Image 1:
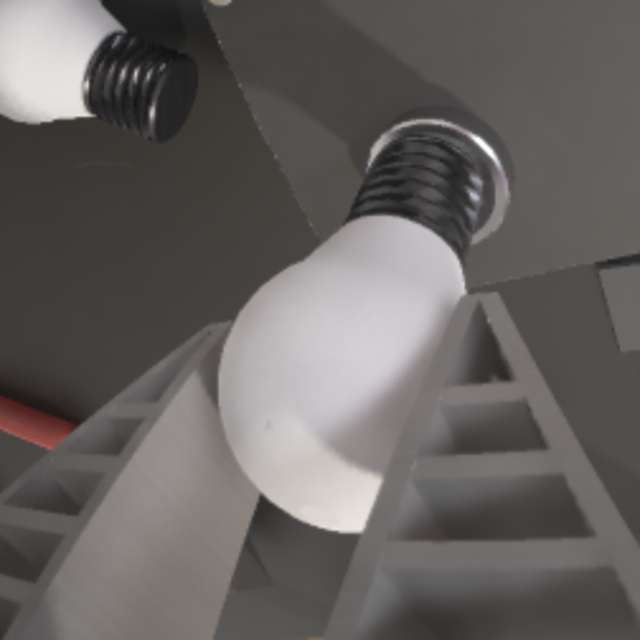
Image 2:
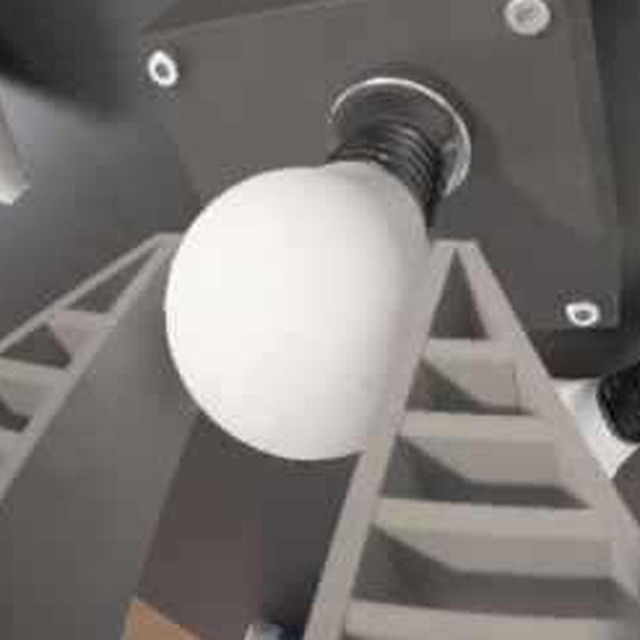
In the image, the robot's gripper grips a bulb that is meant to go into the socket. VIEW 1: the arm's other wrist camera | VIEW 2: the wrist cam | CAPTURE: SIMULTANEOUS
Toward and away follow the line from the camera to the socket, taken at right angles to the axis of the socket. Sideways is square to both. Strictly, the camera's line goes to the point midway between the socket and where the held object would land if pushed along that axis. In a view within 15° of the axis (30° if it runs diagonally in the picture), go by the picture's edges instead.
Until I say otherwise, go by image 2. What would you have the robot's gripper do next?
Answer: Tilt the bulb's rear end 4° to the right and 8° further from the camera, pivoting on its leading end. Move the bulb 1.0 mm to the left and 2.0 mm nearer to the camera. Then push it straight in.
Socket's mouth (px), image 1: [434, 189]
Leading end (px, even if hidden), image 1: [428, 180]
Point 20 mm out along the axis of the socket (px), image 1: [391, 273]
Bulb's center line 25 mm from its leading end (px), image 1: [379, 316]
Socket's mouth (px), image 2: [396, 147]
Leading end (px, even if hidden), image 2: [395, 165]
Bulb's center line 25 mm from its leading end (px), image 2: [339, 258]
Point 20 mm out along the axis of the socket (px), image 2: [355, 236]
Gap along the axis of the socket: 1.4 mm
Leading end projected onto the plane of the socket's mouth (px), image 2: [397, 160]
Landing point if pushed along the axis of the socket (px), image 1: [430, 175]
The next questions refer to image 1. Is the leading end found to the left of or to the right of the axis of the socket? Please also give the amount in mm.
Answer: 1.4 mm left
